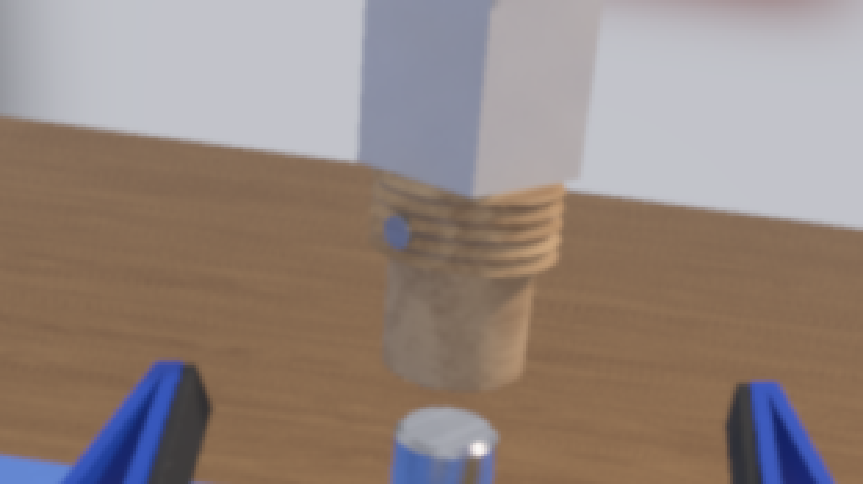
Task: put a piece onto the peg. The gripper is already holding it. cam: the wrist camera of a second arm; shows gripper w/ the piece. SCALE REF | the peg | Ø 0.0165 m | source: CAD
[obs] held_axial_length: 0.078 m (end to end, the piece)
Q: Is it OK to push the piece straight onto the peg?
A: Yes. It's lined up and straight, so guide it straight on.
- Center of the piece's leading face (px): [452, 362]
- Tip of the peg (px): [446, 427]
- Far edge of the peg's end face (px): [448, 408]
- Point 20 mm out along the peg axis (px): [457, 308]
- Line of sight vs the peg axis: 64°
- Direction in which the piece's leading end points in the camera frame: [-0.11, 0.91, 0.40]
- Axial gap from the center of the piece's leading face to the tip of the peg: 11.2 mm
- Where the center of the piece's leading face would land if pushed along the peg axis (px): [446, 427]
